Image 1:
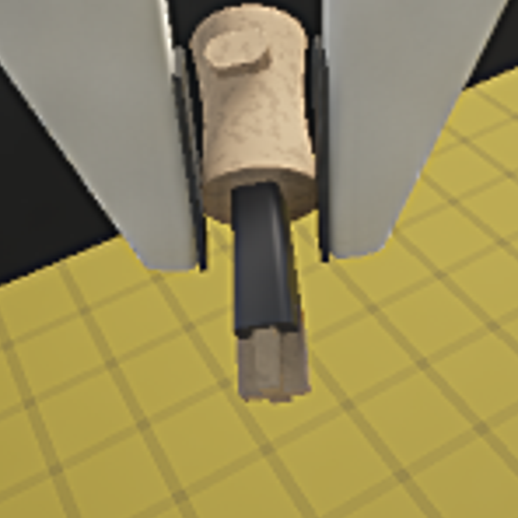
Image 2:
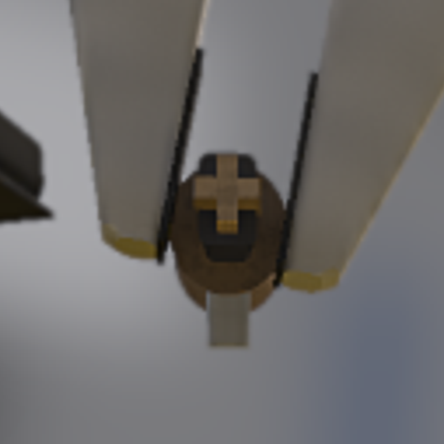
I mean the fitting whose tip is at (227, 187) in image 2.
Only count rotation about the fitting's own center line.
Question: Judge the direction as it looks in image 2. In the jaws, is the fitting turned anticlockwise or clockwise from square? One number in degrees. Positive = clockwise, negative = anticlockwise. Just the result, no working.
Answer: -10
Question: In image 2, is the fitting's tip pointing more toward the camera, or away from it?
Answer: toward
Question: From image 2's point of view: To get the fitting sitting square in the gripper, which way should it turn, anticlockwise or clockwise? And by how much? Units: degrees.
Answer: 10° clockwise
